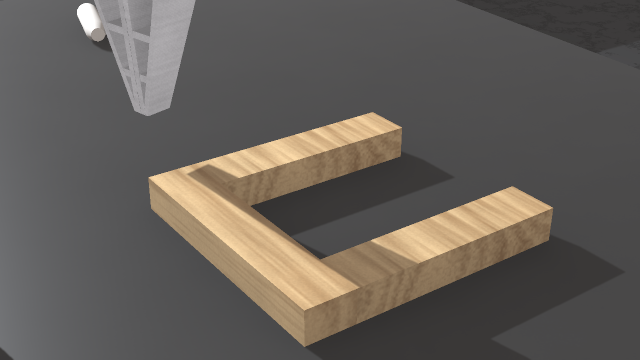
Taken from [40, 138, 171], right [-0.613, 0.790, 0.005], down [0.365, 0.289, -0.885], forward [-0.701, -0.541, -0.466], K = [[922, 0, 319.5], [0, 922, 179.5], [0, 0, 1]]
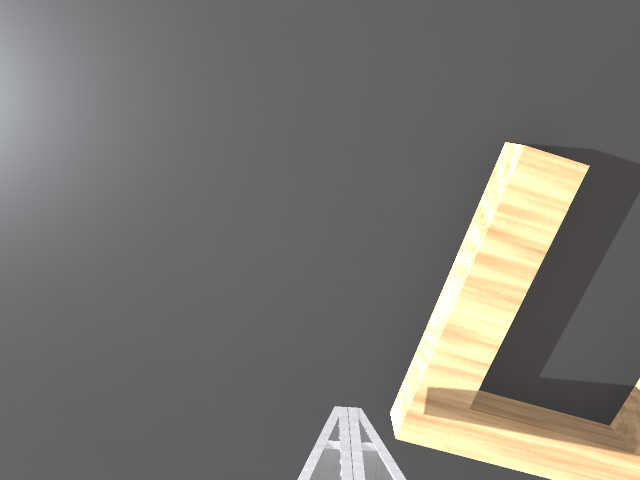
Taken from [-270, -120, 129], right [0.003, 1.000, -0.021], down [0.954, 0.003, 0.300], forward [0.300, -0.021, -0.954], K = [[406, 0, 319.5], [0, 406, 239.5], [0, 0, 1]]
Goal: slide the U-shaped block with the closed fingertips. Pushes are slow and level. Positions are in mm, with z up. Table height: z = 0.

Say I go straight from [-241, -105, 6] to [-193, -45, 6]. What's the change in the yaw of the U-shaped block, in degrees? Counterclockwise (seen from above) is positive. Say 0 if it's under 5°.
0
